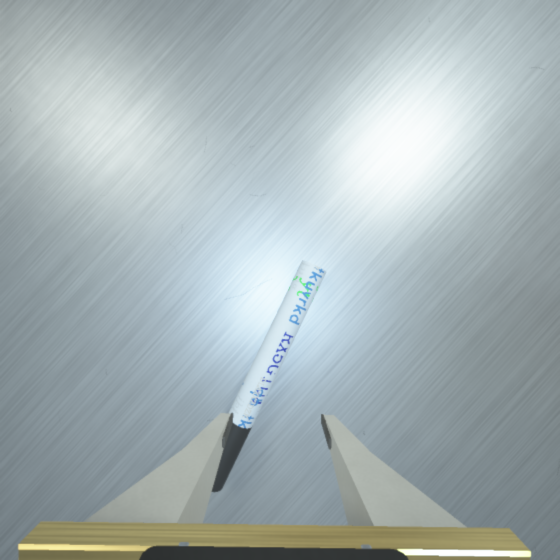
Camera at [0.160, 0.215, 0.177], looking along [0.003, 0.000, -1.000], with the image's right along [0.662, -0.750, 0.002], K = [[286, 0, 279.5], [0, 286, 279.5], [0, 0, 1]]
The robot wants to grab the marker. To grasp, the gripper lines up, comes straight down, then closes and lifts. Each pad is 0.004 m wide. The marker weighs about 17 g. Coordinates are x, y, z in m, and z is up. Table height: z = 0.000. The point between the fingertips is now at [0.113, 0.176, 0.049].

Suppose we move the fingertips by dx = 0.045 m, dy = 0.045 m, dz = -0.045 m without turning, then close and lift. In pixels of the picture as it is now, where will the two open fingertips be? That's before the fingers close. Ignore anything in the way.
[238, 276] and [302, 277]

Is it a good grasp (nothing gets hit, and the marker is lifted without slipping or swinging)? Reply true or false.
false

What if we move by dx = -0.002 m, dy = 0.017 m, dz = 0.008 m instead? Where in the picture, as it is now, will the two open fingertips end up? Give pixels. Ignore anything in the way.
[197, 403] and [291, 404]

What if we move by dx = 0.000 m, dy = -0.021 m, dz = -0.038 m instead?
[270, 409] and [338, 410]

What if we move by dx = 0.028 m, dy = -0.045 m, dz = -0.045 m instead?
[332, 395] and [397, 396]

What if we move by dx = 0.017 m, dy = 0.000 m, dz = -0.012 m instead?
[261, 378] and [340, 379]

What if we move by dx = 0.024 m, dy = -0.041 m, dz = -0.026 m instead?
[327, 409] and [400, 410]

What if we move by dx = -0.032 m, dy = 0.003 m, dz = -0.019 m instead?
[193, 442] and [270, 443]

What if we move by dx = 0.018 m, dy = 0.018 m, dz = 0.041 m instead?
[206, 396] and [335, 398]

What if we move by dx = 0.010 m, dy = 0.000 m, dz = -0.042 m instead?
[255, 370] and [321, 371]
